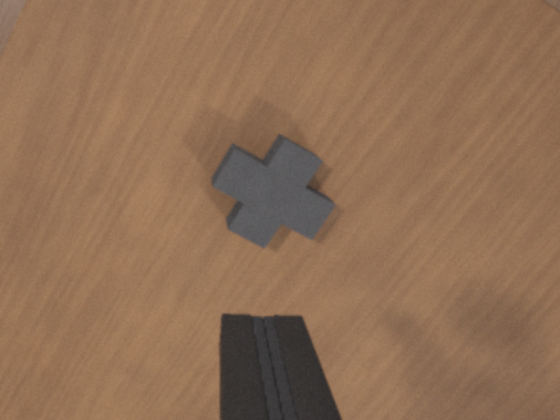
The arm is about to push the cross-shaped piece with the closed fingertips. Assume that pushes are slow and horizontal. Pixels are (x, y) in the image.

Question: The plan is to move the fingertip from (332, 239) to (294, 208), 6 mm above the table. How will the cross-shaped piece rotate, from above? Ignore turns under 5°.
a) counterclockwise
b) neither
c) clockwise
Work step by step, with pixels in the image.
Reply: In the image, it goes mostly left.
The center of mass is at (271, 191).
The push's line passes through the center of mass.
Pushing left, through the center of mass, slides it with almost no turn.
Answer: b
